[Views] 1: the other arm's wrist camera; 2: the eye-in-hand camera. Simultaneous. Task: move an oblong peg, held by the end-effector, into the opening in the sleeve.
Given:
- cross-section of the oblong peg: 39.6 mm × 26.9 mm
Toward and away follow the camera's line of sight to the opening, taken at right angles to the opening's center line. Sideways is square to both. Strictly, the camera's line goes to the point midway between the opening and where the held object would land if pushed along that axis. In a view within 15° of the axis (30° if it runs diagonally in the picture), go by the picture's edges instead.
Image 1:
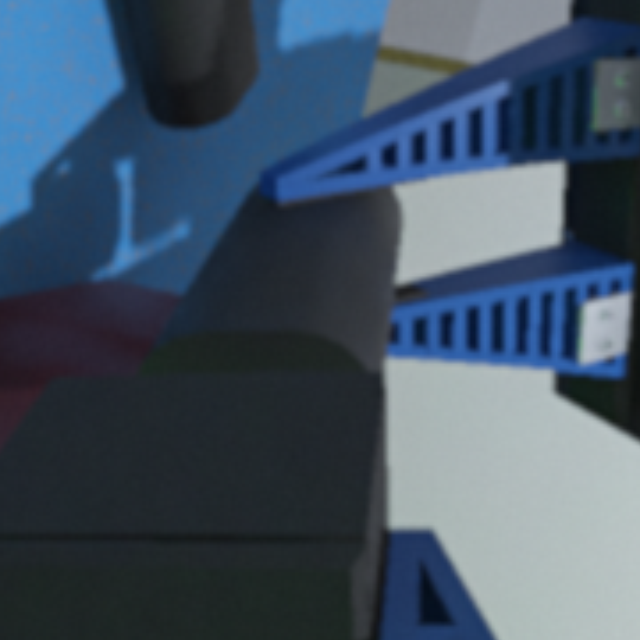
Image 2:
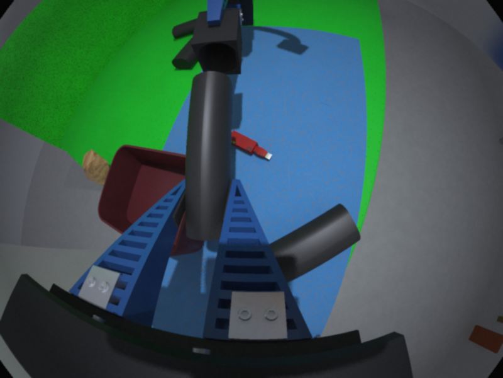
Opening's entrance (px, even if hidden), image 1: [225, 479]
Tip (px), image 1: [253, 410]
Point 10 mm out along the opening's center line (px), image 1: [237, 444]
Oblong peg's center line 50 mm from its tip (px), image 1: [293, 296]
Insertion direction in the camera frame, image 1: [-0.02, 0.58, -0.82]
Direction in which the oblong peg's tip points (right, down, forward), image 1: [-0.02, 0.58, -0.81]
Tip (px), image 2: [213, 86]
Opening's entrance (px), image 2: [218, 60]
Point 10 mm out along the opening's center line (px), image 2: [217, 70]
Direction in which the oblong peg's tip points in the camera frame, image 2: [0.00, -1.00, -0.01]
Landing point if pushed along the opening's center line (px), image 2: [216, 60]
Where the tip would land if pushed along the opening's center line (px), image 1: [225, 491]
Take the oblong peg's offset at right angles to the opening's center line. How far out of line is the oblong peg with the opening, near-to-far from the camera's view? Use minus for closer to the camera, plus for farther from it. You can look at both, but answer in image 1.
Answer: +1.7 mm
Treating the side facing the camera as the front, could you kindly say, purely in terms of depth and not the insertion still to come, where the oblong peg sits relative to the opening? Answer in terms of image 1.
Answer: Behind it
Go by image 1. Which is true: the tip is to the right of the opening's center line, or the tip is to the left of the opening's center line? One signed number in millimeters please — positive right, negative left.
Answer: 0.5
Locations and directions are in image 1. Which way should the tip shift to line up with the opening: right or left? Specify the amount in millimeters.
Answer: Left, 0.5 mm
